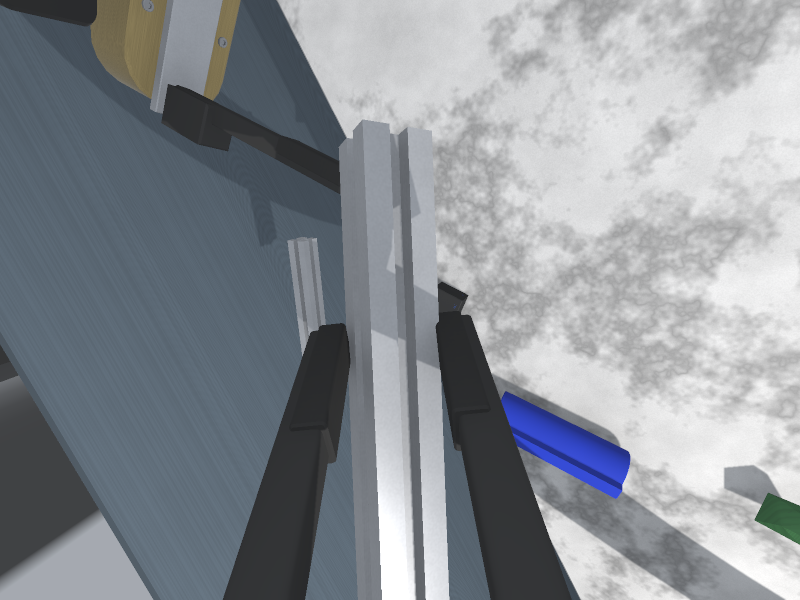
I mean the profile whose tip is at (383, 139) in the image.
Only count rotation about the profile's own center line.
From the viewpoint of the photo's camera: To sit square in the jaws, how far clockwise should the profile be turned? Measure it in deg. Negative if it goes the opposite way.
-28
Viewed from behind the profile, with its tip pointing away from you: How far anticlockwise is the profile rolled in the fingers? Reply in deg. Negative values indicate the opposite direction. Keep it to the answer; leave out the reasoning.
-28
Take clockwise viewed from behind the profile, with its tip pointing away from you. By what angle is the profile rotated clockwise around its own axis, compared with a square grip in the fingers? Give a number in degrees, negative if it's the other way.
28
